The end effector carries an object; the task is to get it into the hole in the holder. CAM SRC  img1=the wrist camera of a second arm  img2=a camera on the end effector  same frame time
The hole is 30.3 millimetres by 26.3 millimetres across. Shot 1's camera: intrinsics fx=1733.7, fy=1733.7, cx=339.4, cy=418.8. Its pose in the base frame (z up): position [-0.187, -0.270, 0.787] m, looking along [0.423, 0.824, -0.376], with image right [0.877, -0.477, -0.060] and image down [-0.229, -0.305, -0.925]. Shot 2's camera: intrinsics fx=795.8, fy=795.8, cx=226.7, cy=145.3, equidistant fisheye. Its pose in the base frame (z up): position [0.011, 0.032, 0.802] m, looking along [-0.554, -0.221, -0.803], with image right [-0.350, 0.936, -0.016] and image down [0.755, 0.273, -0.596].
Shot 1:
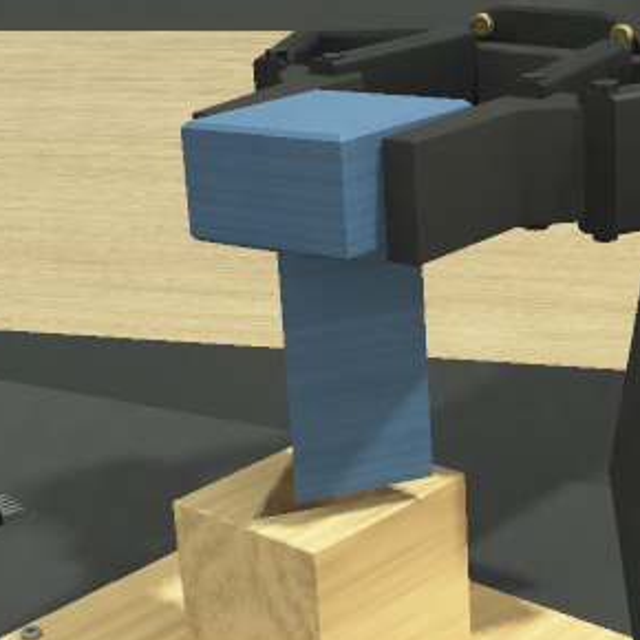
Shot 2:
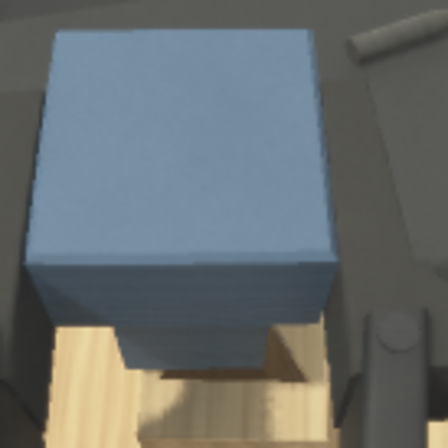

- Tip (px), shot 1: [350, 476]
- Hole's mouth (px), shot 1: [319, 486]
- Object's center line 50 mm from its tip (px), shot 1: [333, 221]
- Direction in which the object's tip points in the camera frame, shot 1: [0.06, 0.94, 0.33]
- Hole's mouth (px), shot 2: [234, 340]
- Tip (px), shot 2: [193, 332]
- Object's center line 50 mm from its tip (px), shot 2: [186, 209]
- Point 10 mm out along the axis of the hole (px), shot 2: [234, 321]
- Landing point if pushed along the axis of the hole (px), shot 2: [194, 340]
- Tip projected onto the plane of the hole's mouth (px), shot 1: [351, 496]

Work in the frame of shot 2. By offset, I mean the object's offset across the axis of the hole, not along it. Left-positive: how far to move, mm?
-8 mm

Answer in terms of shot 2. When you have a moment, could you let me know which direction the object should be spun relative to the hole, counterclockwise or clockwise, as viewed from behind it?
Clockwise

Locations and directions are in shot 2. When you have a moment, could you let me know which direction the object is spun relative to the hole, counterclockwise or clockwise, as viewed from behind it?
Counterclockwise

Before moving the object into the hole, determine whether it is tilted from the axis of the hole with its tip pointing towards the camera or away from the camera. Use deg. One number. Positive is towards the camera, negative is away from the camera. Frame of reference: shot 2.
-2

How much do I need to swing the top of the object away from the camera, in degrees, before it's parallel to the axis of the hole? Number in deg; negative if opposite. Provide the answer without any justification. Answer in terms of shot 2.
2

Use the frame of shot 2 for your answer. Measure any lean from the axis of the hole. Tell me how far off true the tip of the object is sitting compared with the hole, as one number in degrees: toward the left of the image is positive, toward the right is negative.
2°

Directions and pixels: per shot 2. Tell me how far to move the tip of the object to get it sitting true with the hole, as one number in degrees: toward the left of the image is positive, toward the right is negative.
-2°

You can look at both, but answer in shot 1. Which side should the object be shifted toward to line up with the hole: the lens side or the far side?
the far side

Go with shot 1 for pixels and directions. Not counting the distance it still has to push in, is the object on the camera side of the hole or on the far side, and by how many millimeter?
On the camera side, 6 mm.

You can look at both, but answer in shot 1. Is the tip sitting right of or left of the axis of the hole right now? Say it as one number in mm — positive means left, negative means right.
-6
